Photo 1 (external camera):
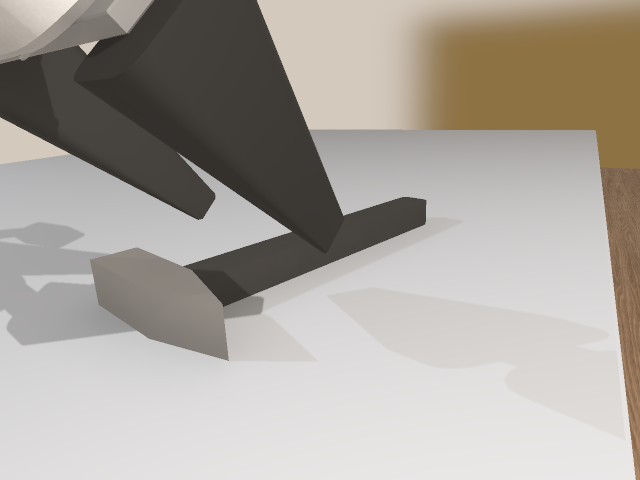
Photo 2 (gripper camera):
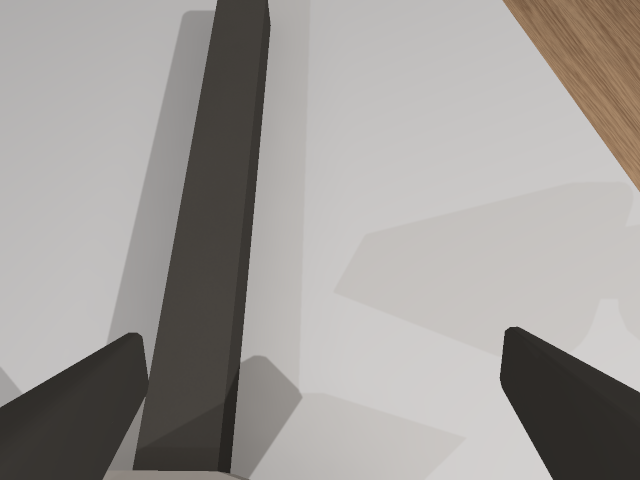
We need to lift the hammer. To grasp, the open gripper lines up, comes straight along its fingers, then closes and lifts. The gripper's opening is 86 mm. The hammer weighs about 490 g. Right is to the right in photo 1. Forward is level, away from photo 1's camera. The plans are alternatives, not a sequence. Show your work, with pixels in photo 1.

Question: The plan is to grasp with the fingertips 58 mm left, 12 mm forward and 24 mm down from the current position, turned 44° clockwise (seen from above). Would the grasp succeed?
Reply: Open fingertips: (175, 238) and (127, 299)
Their height above the table: 26 mm
Way in: clear.
The fingers overlap it by 8 mm from their tips.
They meet a corner or a slope.
That's too steep for friction to hold.
Answer: No.

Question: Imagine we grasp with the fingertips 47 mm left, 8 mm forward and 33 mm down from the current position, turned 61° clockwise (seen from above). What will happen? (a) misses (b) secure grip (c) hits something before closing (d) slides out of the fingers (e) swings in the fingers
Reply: Open fingertips: (124, 322) and (213, 254)
Their height above the table: 17 mm
Way in: clear.
The fingers overlap it by 21 mm from their tips.
They meet a corner or a slope.
That's too steep for friction to hold.
Answer: d

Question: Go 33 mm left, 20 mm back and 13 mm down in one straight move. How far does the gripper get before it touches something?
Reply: Path of the gripper's tip: (263, 220) to (184, 263)
Height above the table: 50 mm to 38 mm
Nothing is in the way.
Answer: All the way

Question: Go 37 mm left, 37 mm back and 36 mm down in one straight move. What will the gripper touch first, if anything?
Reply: Path of the gripper's tip: (263, 220) to (170, 330)
Height above the table: 50 mm to 15 mm
After 35 mm, a finger hits the hammer at (150, 271).
Answer: The hammer
